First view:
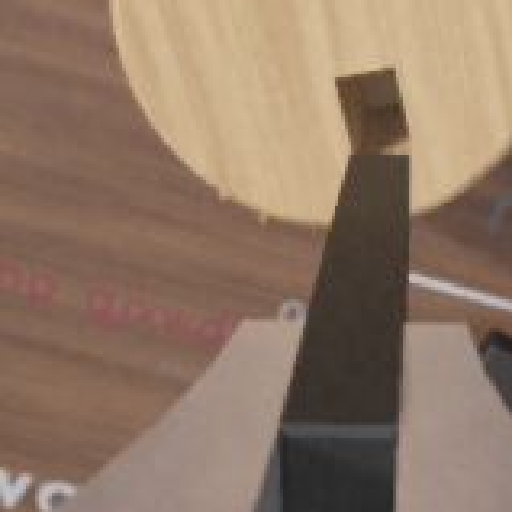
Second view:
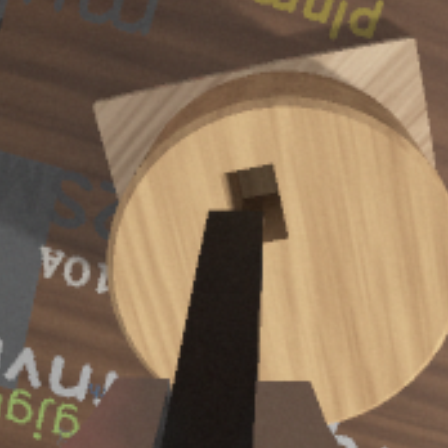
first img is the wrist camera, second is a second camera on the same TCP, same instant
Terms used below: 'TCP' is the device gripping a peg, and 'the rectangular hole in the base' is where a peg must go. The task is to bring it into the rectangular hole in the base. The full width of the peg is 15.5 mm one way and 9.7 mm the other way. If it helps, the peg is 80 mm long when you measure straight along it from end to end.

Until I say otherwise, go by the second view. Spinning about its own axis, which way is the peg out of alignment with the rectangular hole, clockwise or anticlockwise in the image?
It's out clockwise.
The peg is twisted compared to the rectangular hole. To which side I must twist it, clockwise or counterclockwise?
Counterclockwise
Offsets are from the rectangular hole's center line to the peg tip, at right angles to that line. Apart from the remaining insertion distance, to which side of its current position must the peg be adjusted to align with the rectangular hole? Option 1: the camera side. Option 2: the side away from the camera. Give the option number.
2
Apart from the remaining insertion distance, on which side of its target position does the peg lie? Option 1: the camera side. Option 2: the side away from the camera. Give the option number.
1
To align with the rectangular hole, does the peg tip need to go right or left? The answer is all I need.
Right
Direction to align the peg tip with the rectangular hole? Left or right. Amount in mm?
Right, 3 mm
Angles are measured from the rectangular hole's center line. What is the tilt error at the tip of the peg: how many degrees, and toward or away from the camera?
3° toward the camera
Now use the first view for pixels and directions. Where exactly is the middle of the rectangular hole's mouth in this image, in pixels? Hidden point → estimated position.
(374, 116)
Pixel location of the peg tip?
(380, 198)
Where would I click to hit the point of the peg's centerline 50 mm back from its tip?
(361, 342)
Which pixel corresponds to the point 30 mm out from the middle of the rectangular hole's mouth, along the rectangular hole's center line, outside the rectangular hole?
(365, 170)
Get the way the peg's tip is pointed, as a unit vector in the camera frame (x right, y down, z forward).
[0.00, -0.36, 0.93]
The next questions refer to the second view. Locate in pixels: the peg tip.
(235, 248)
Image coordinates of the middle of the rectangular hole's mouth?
(254, 206)
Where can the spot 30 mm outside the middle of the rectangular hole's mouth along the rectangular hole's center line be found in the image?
(251, 254)
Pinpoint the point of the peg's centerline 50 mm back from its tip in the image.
(218, 406)
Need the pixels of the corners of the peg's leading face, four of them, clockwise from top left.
(212, 212), (259, 213), (258, 284), (213, 283)
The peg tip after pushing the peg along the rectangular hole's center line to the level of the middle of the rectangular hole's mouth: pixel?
(242, 193)
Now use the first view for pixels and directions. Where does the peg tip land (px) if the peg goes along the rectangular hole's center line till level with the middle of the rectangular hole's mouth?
(388, 131)
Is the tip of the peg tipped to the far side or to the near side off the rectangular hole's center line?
Far side
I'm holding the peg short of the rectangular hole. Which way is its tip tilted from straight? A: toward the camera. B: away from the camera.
B
